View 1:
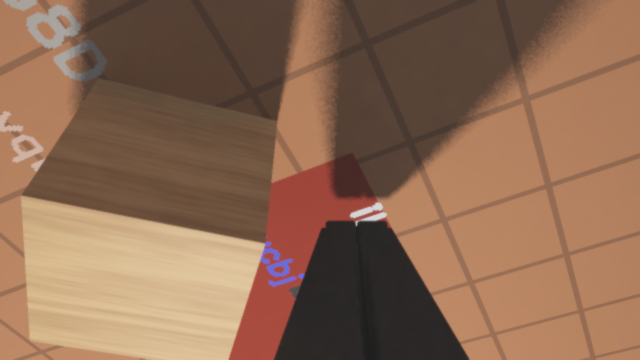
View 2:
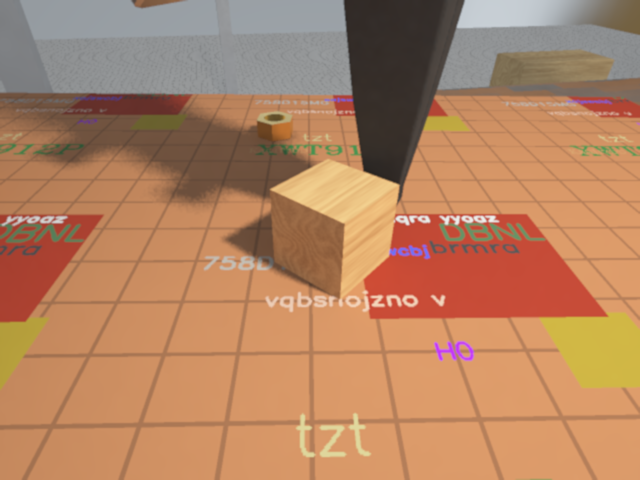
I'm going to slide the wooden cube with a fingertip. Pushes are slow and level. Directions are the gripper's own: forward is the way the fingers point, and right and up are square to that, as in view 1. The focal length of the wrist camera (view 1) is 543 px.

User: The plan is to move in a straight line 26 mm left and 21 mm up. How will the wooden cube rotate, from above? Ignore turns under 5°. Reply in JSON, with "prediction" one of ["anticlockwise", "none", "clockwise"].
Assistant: {"prediction": "anticlockwise"}

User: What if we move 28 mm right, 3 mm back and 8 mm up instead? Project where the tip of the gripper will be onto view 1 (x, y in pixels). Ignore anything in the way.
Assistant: (480, 229)
